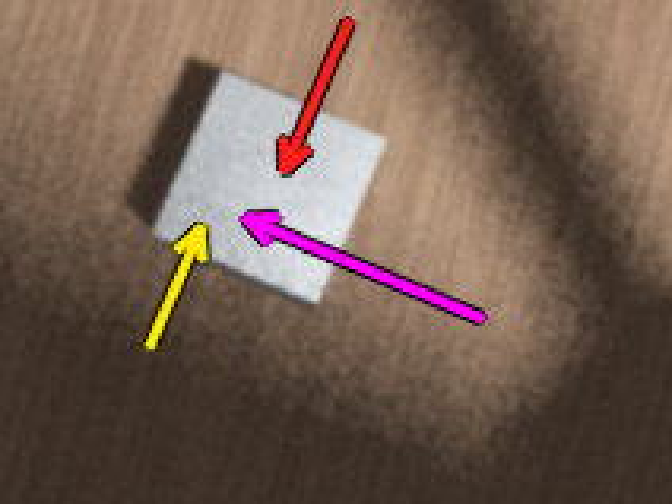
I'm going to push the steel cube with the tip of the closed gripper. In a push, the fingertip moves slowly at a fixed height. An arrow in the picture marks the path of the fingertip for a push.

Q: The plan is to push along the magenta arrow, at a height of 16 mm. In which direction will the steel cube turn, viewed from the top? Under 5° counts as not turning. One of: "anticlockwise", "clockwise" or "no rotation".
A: clockwise
